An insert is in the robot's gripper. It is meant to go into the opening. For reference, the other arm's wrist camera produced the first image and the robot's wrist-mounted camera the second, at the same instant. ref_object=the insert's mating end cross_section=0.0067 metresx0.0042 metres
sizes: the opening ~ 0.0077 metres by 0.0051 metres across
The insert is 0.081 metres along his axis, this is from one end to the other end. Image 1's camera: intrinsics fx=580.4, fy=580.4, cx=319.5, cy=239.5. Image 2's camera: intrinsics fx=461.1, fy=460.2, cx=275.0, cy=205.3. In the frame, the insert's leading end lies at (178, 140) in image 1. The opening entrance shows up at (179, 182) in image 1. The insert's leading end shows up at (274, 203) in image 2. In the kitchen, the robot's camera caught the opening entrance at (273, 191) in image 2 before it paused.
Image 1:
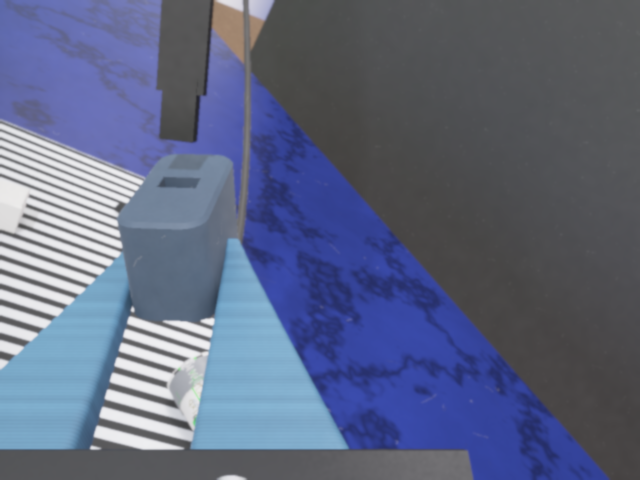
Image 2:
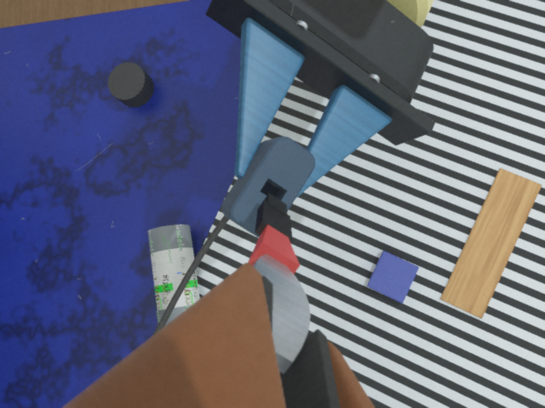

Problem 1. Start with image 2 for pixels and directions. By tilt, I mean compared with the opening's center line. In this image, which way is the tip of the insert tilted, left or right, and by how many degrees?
Right, 15 degrees

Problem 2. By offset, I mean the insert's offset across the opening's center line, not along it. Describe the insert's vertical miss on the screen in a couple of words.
Too far down

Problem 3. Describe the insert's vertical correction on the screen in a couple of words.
Move it up

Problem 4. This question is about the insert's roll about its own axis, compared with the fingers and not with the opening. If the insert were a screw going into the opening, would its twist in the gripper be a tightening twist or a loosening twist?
It would be a loosening twist of 13 degrees.

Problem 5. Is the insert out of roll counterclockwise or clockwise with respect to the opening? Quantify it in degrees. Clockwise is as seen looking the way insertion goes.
Counterclockwise, 1°

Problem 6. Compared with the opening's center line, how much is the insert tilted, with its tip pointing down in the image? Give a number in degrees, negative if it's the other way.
-12

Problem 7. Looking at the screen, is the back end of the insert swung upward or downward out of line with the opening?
downward
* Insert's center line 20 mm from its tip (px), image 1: (185, 37)
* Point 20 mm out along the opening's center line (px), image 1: (167, 83)
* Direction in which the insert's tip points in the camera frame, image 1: [-0.12, 0.97, 0.21]
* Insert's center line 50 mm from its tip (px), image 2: (273, 270)
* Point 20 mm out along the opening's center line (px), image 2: (291, 194)
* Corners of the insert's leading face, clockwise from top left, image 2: (268, 192), (286, 203), (279, 214), (261, 203)
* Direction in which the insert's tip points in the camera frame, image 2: [0.00, -0.29, 0.96]
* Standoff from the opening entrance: 7 mm
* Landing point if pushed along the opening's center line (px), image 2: (268, 201)
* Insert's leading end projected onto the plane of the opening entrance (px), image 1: (182, 174)

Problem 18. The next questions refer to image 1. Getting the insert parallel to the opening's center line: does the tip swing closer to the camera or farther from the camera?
Farther

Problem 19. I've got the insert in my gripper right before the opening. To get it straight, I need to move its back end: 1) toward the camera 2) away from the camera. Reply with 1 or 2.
1

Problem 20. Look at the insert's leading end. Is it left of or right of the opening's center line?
Right
